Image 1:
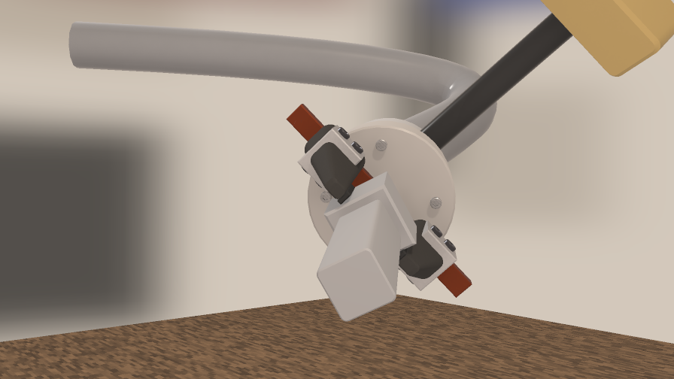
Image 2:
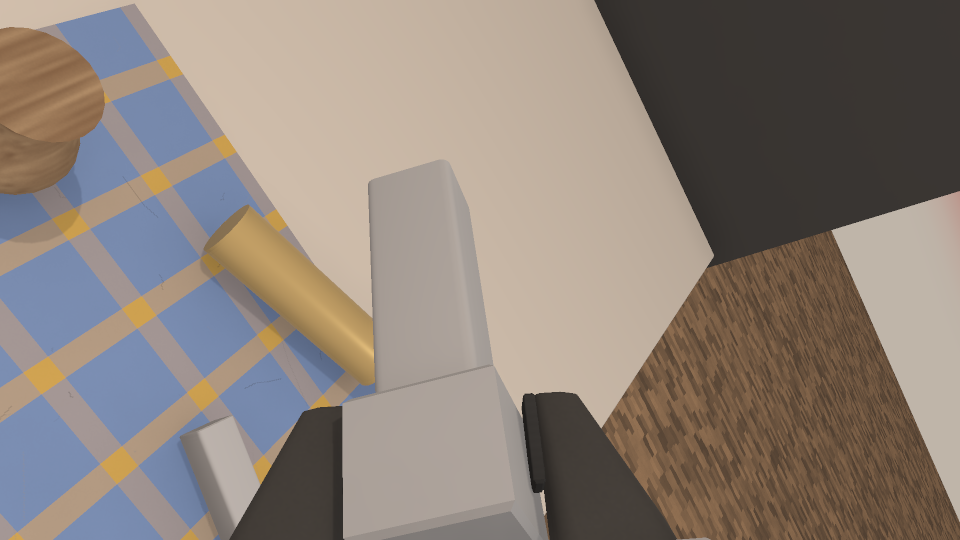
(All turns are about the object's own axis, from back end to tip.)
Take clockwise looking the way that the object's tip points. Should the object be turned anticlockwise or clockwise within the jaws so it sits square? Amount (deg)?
16 deg clockwise

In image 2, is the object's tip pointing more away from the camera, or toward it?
Away
